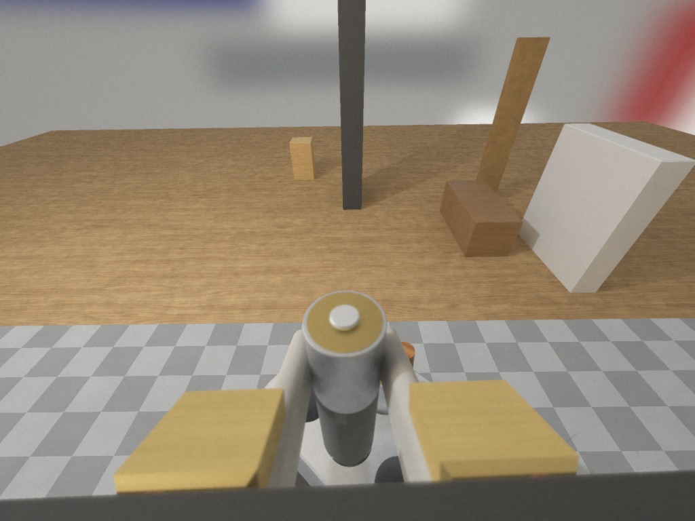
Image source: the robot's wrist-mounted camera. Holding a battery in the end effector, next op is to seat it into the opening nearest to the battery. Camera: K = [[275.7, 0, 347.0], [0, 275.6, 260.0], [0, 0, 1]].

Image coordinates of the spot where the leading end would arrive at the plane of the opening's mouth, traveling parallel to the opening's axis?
(348,453)
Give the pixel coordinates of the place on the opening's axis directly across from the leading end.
(349,418)
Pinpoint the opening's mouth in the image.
(349,438)
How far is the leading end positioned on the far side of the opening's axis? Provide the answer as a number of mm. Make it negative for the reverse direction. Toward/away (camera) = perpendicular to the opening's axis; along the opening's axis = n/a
-5.5
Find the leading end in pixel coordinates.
(348,434)
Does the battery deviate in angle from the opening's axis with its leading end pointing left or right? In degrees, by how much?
0°
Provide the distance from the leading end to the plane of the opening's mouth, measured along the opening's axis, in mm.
20.3 mm
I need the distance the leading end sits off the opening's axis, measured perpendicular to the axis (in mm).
5.5 mm
